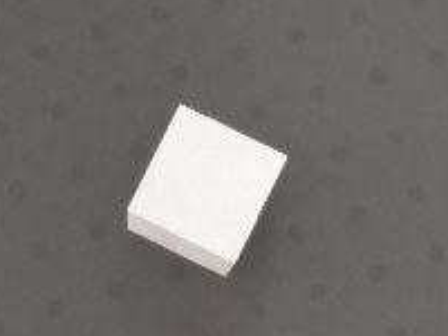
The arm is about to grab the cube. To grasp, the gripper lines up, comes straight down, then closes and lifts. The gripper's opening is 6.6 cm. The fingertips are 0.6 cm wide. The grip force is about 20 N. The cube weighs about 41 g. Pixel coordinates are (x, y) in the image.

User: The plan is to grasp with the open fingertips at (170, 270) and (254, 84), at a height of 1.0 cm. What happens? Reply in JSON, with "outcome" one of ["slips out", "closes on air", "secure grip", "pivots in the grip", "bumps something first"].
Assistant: {"outcome": "secure grip"}
